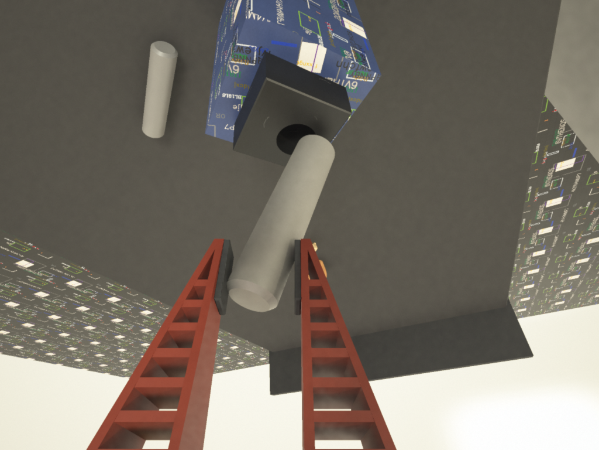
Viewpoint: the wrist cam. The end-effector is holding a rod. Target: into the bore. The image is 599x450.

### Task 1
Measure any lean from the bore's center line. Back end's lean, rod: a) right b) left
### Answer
b
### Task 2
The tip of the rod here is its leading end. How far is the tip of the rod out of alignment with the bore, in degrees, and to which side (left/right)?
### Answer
21 degrees, right
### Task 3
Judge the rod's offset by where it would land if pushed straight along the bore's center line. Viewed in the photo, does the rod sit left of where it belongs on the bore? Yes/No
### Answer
No
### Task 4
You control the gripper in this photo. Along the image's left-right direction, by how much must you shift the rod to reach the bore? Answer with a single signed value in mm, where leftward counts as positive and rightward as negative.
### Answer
+8.9 mm
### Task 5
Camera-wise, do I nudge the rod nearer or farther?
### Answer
nearer
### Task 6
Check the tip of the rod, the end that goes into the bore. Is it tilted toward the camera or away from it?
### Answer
Away from it
